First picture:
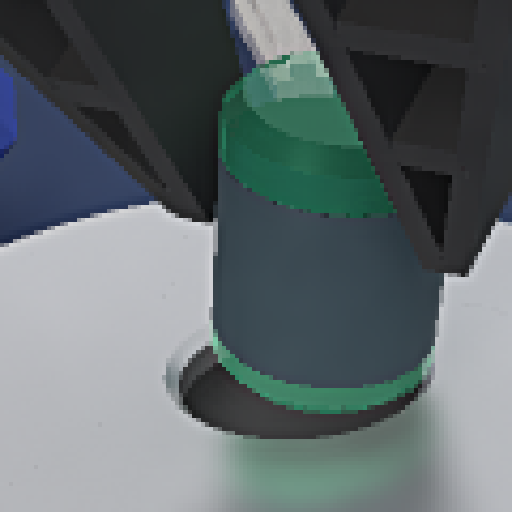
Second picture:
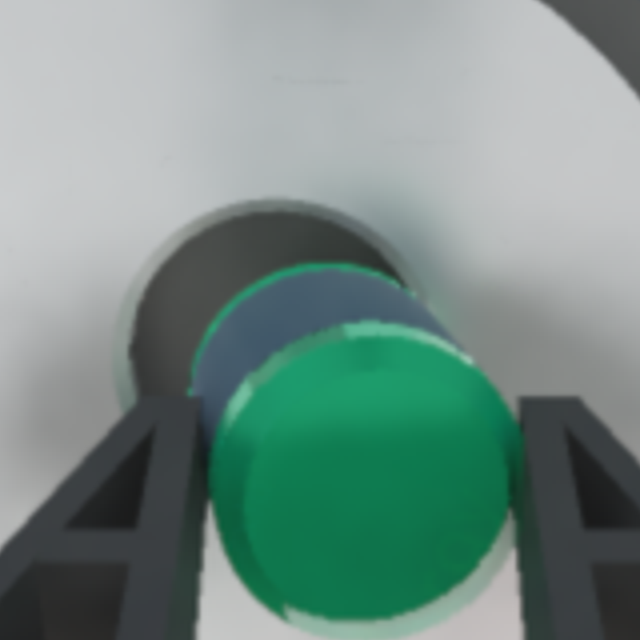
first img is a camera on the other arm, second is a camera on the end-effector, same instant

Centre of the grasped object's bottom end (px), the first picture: [321, 359]
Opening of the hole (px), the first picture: [300, 366]
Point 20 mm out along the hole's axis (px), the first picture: [286, 189]
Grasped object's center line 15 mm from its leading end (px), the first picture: [332, 230]
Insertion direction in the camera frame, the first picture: [0.04, 0.78, 0.63]
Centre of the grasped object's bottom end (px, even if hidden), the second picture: [320, 389]
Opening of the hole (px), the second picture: [276, 360]
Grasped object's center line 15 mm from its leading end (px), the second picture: [347, 441]
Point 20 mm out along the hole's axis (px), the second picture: [266, 428]
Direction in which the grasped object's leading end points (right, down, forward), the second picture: [-0.16, -0.19, 0.97]
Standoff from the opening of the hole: 3 mm
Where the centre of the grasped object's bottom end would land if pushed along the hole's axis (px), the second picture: [320, 380]
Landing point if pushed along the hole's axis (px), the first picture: [323, 382]
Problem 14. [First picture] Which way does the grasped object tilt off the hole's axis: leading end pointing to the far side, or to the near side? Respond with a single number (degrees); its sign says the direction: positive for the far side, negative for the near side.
4
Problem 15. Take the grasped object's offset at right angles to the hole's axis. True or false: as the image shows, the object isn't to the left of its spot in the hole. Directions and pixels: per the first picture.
True
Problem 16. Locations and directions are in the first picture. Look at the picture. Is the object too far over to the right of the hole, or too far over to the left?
right
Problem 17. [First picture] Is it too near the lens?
Yes
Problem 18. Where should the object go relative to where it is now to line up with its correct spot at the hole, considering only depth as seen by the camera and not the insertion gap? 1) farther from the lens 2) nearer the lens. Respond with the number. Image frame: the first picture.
1
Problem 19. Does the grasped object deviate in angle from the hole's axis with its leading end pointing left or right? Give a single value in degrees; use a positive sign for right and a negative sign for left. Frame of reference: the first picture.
-7
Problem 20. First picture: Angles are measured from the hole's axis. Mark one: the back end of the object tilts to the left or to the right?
right
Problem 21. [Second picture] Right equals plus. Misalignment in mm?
4 mm
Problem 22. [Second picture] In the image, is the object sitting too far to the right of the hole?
Yes
